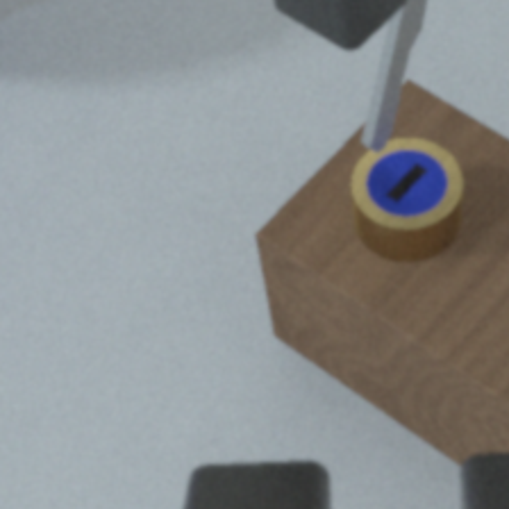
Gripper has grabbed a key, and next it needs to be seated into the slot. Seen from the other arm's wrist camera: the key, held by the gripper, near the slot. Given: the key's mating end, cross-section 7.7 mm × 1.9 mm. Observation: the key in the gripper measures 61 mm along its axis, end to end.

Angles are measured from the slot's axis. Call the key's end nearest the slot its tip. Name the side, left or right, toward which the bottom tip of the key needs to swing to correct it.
right
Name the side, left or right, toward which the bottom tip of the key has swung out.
left
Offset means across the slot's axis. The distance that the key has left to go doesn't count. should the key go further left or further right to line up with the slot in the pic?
further right
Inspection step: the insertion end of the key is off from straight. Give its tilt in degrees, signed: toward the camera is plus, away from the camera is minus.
10°
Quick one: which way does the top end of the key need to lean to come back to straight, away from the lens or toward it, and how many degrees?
Toward the lens, 10°
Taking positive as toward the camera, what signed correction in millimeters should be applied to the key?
+4.9 mm
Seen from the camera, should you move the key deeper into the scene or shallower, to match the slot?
Shallower
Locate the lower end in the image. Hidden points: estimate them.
(376, 147)
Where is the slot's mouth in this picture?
(406, 182)
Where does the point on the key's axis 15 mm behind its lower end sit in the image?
(393, 78)
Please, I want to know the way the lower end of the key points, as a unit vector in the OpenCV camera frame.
[-0.16, 0.61, 0.78]
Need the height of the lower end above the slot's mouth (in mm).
3.6
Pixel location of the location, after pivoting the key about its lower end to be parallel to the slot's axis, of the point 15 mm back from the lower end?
(373, 89)
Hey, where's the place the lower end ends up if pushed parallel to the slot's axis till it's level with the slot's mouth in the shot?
(377, 160)
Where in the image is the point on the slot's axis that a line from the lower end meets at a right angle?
(406, 169)
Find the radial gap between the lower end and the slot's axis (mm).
6.8
